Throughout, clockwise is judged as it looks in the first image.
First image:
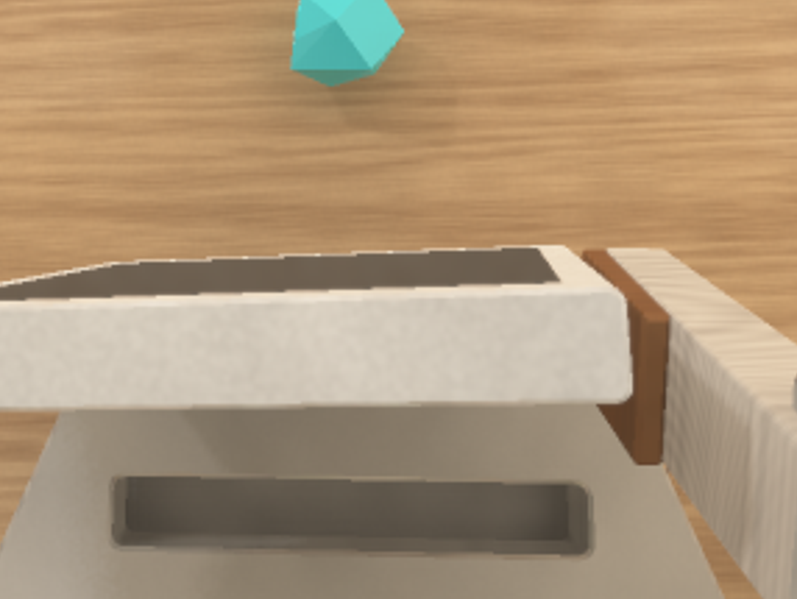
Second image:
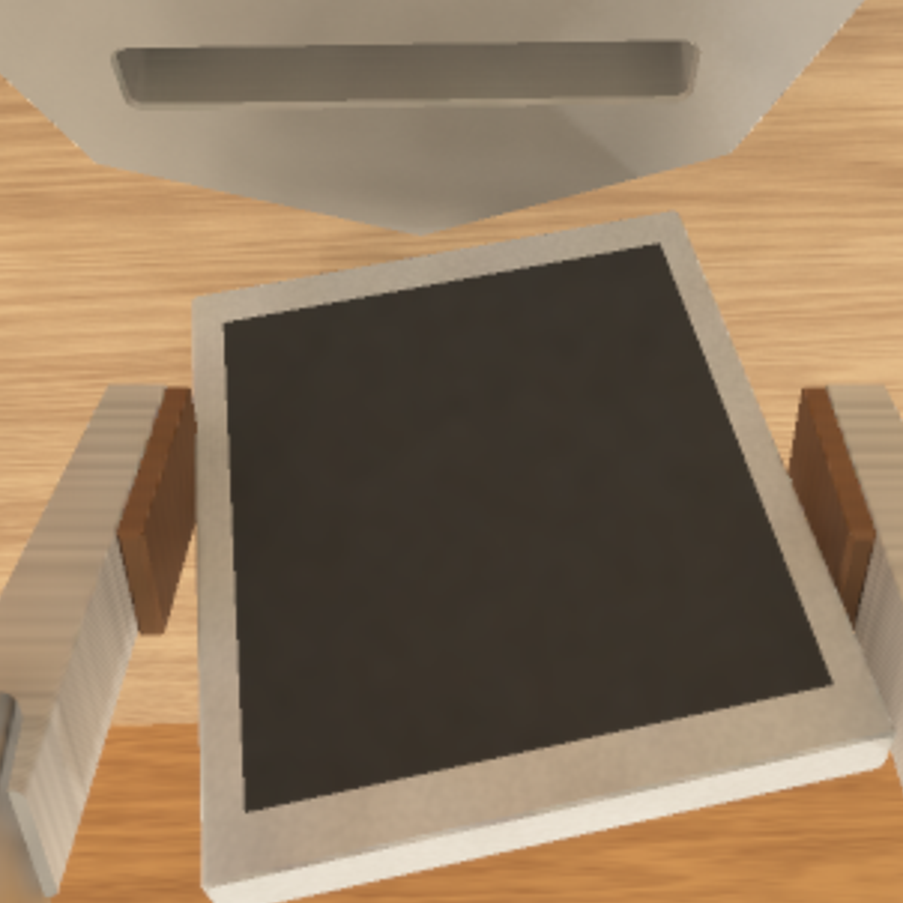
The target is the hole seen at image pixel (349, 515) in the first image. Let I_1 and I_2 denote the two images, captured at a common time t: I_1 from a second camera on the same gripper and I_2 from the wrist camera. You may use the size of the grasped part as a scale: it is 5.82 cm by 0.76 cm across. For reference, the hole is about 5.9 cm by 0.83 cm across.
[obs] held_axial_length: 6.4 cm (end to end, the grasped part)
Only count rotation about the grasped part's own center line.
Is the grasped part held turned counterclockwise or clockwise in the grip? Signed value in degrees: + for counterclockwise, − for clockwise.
3
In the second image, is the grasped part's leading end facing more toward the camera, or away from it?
Away
